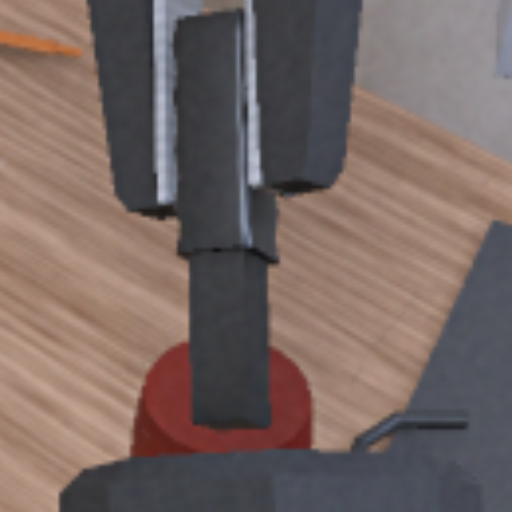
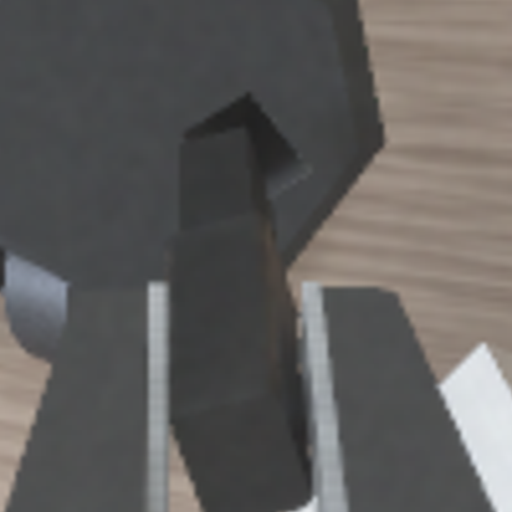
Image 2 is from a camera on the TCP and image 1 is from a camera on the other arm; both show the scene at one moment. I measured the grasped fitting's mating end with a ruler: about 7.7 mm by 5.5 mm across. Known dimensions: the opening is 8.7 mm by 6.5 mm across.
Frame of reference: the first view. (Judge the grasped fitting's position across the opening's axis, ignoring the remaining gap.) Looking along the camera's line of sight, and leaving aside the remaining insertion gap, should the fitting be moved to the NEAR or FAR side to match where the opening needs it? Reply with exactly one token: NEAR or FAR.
FAR
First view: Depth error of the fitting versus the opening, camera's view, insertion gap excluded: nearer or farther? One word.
nearer
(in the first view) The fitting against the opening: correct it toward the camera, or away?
away
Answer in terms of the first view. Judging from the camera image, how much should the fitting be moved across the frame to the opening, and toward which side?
1 mm toward the left
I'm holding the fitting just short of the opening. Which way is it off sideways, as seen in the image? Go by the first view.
Right.
